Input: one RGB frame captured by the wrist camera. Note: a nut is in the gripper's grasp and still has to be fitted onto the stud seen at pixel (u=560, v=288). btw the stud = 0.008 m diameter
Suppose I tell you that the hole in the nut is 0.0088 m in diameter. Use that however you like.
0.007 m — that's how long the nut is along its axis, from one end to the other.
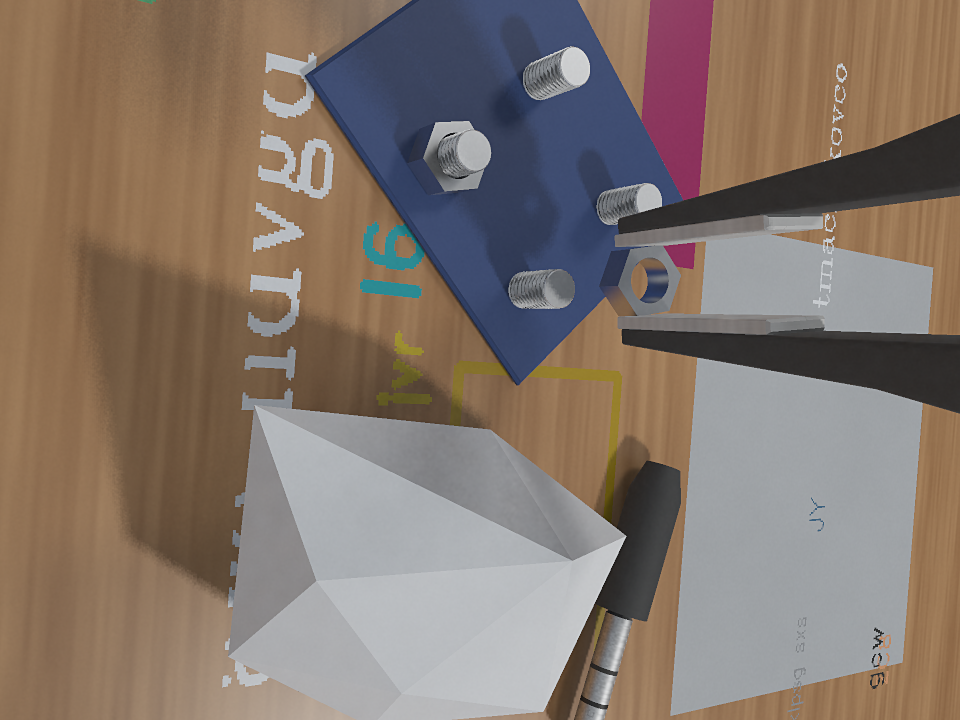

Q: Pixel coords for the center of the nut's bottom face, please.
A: (629, 281)
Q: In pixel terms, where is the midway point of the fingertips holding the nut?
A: (640, 280)
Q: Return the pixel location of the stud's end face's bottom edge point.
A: (561, 308)
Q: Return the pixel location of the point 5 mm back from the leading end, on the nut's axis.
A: (644, 280)
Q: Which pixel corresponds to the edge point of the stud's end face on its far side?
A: (575, 288)
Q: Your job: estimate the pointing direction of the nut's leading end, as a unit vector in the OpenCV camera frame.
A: [-0.42, -0.06, 0.91]
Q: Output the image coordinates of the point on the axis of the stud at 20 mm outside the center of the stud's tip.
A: (628, 286)
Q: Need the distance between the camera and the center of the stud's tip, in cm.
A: 17.0 cm
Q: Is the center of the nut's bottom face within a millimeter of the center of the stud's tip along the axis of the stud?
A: No
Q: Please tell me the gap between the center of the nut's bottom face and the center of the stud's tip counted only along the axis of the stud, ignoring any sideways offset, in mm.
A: 7.4 mm
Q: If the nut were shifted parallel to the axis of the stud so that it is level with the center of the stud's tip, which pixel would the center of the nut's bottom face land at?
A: (605, 282)
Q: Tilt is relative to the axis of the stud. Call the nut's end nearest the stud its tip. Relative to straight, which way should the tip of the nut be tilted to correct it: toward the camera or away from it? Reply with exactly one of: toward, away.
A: toward
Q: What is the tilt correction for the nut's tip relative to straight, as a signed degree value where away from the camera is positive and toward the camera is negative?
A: -7°
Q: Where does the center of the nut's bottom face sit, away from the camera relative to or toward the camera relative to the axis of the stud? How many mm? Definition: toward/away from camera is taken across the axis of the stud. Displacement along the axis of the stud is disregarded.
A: Away, 11.5 mm
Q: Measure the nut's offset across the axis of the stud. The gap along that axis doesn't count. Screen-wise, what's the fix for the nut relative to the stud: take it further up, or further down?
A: Take it further down on the screen.
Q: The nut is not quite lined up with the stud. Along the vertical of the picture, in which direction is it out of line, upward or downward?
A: Upward
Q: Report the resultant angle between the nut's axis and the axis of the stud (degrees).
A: 7 degrees
